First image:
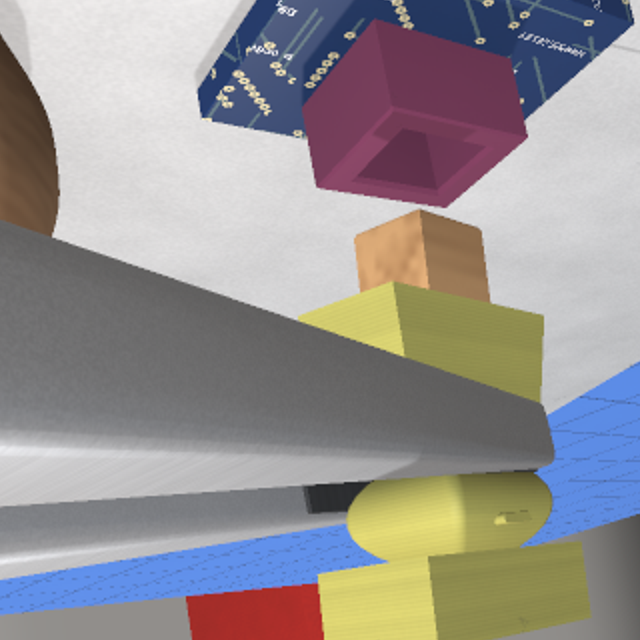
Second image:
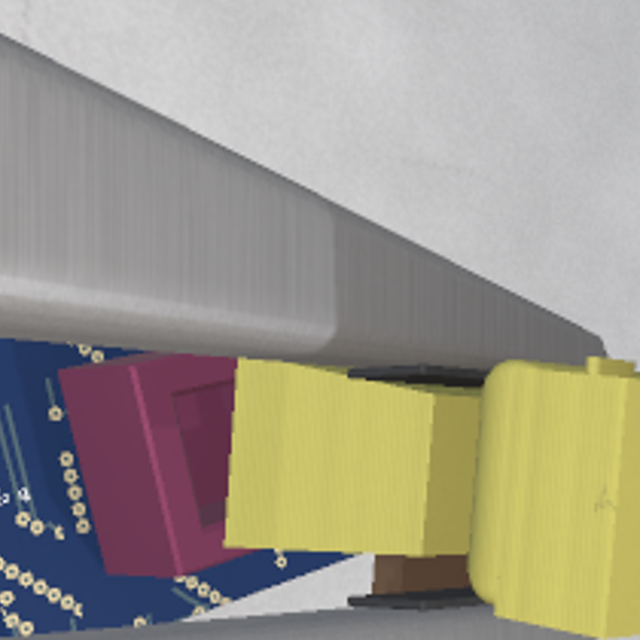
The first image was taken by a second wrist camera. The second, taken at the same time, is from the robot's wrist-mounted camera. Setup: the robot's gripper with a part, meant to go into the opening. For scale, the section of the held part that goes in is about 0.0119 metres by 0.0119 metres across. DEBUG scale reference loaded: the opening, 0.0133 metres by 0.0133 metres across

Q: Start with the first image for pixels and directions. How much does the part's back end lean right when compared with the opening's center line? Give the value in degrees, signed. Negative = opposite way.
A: -4

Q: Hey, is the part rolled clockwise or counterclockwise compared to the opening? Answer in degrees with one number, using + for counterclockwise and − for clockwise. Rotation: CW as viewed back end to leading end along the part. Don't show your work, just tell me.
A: -15

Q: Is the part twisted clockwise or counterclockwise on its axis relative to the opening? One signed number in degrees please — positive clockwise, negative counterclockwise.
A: +15

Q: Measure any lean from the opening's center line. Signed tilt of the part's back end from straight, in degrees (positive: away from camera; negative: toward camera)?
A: +5°

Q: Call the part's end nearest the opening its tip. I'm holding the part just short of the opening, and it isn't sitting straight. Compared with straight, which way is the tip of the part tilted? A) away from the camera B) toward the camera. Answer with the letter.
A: B

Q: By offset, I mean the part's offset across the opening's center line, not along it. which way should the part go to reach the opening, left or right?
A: right

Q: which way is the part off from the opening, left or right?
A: left

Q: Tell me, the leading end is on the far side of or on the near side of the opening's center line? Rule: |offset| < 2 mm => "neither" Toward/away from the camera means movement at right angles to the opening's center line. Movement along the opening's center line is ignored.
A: near side

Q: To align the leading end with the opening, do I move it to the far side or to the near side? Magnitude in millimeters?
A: far side, 3.4 mm

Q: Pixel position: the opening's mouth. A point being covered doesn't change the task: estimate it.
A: (422, 164)

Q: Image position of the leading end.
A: (418, 230)

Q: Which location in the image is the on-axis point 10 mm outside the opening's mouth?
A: (435, 231)

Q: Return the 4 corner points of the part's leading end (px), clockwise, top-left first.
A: (356, 234), (419, 208), (478, 227), (417, 250)

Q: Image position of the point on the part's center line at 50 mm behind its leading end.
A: (463, 605)

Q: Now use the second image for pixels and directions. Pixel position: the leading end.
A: (283, 441)

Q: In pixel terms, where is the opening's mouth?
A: (247, 447)

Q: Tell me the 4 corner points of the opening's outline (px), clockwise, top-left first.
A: (177, 397), (286, 372), (311, 493), (206, 527)

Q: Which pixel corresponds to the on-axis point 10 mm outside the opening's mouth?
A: (310, 446)

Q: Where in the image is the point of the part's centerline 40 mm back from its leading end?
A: (600, 486)

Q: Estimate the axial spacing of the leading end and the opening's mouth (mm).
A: 11.1 mm

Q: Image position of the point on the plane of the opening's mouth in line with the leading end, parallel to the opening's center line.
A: (212, 443)

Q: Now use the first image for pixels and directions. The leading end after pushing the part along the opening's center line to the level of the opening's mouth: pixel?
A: (403, 155)

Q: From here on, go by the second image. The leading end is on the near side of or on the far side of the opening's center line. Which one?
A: near side
